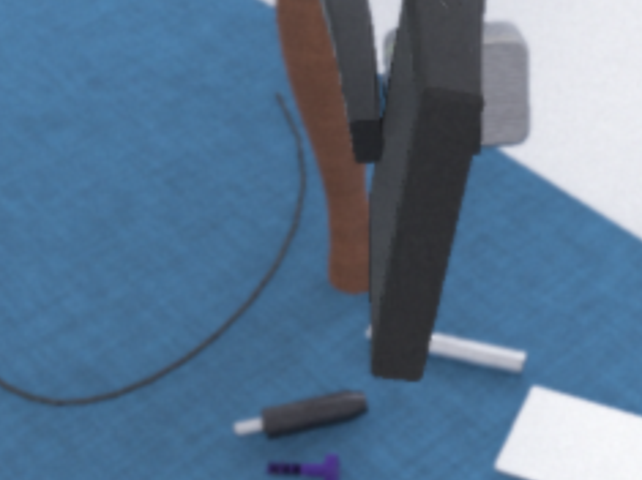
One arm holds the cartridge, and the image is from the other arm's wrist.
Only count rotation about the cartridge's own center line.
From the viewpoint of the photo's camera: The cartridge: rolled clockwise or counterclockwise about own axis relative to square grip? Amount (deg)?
clockwise, 14 degrees
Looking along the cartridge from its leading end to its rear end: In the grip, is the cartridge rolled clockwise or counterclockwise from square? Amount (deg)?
clockwise, 14 degrees
